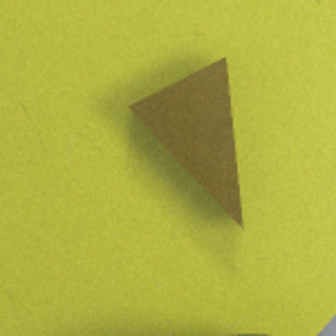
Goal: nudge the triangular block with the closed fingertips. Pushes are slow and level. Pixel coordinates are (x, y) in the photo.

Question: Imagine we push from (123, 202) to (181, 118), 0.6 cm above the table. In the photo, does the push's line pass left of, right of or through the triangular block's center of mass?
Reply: Left of it

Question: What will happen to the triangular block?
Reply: It slides, and turns clockwise by about 25° (seen from above).
